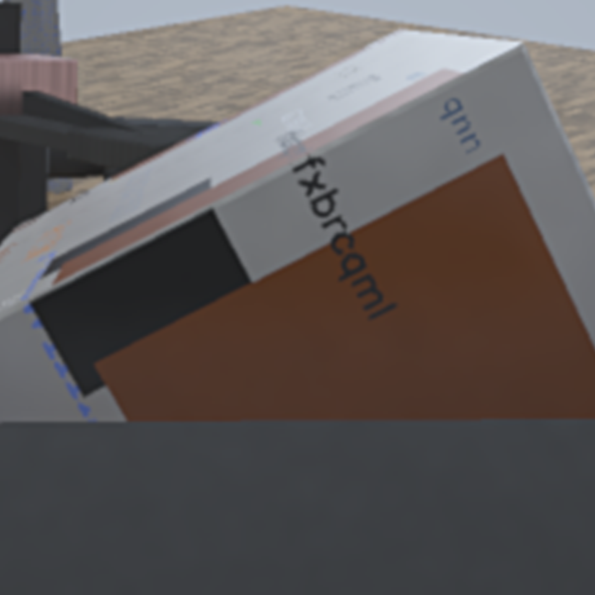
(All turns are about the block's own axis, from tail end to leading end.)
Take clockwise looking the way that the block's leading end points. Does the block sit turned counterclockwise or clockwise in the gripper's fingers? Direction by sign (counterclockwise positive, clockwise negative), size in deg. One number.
26
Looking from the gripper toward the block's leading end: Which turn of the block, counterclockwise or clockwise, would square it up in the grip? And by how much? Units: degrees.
clockwise, 26°
